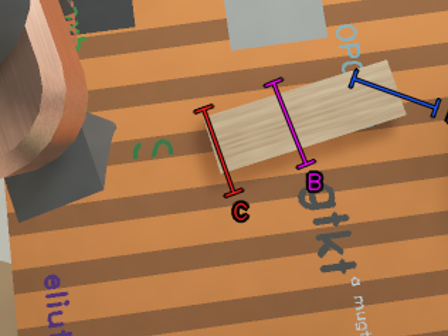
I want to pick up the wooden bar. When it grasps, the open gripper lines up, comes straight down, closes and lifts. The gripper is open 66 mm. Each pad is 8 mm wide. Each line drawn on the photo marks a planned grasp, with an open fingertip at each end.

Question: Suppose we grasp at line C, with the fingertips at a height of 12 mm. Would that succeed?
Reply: Yes.
